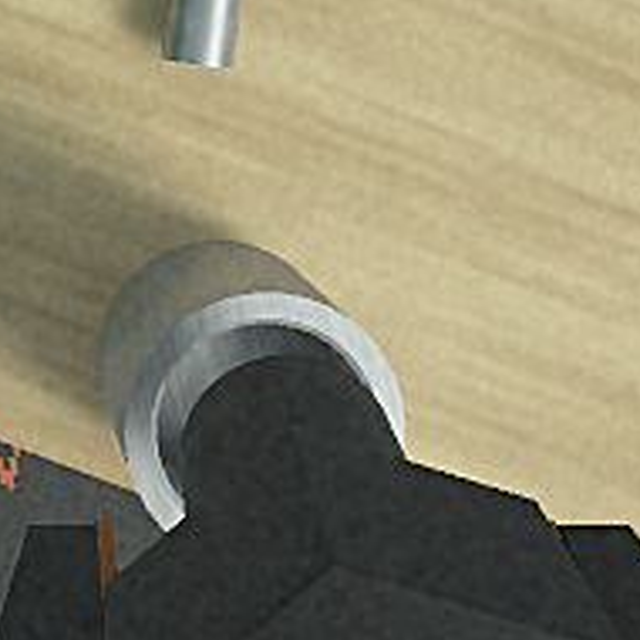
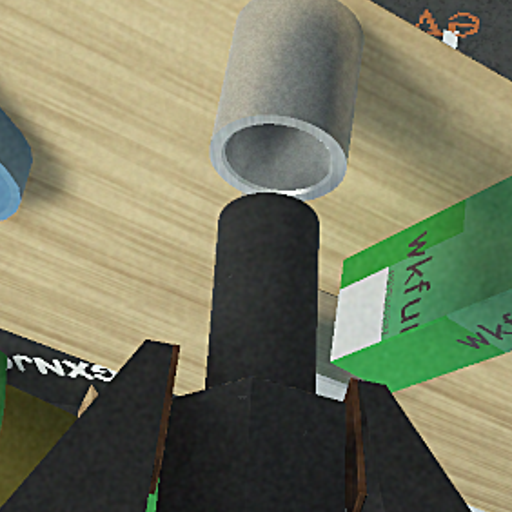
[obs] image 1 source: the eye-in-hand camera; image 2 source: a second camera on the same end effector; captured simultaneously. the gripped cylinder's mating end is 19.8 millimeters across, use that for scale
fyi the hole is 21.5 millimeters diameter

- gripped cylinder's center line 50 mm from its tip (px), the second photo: [256, 457]
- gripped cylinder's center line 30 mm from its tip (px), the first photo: [322, 585]
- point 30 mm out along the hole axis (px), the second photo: [255, 288]
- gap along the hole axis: 14.4 mm
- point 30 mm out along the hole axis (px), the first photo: [327, 522]
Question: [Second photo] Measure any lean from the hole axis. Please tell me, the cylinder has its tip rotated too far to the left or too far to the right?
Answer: Too far to the left.
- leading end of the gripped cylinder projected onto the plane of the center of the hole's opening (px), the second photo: [278, 164]
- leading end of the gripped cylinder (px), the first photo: [287, 459]
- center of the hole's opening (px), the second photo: [277, 161]
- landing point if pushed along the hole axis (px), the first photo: [260, 420]
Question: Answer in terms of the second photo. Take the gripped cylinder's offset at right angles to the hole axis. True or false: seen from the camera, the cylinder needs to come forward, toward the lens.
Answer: True
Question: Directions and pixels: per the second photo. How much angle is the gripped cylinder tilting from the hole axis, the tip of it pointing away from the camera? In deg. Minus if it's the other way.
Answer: 3
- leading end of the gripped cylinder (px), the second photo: [268, 224]
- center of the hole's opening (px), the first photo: [265, 432]
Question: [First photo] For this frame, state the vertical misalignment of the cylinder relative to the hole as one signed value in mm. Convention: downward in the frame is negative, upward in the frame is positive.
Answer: +1.1 mm
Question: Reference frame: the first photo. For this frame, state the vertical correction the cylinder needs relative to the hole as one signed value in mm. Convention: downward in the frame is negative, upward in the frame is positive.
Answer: -1.1 mm
